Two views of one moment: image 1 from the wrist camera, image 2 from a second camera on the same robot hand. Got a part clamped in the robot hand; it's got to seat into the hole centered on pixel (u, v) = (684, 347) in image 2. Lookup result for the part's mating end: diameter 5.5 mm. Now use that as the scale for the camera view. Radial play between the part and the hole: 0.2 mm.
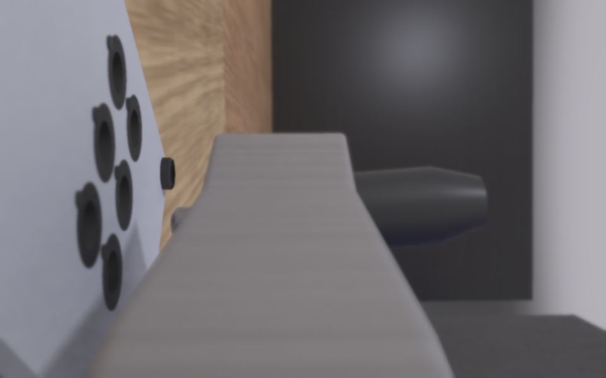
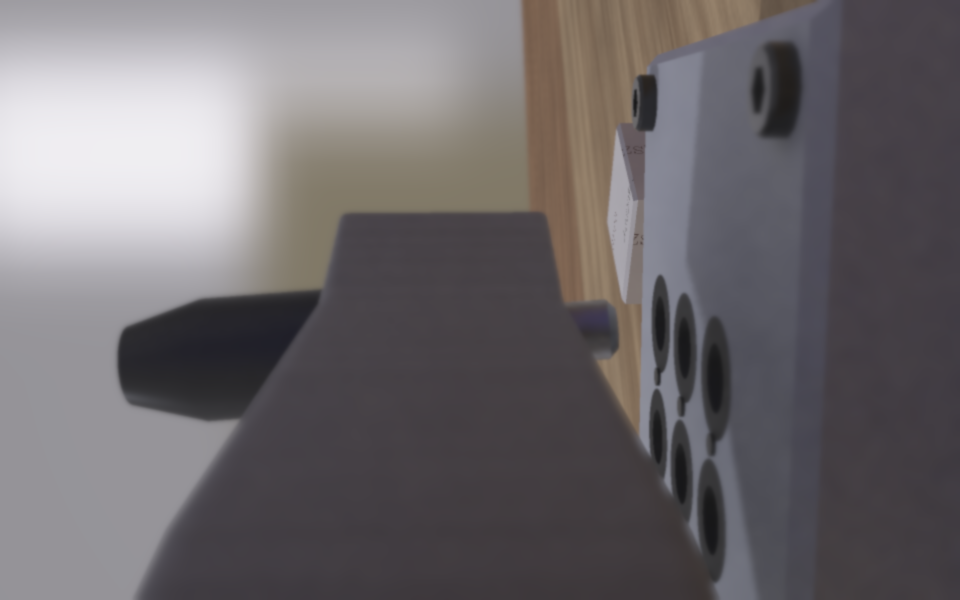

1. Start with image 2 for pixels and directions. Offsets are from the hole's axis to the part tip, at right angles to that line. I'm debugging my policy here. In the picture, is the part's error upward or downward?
Upward
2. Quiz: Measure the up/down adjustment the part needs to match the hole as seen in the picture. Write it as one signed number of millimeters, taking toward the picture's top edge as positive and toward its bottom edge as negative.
-1.9 mm
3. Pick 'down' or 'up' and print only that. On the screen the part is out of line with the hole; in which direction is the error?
up
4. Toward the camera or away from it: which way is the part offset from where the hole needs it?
Toward
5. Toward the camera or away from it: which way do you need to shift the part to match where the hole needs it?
Away
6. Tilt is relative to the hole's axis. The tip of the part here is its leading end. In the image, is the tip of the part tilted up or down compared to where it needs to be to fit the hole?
up
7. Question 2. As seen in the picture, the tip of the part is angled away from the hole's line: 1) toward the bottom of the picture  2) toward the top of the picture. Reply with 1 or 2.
2
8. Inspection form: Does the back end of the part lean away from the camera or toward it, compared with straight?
The back end leans 3° away from the camera.
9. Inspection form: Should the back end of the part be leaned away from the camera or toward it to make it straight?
The back end should be leaned 3° toward the camera.
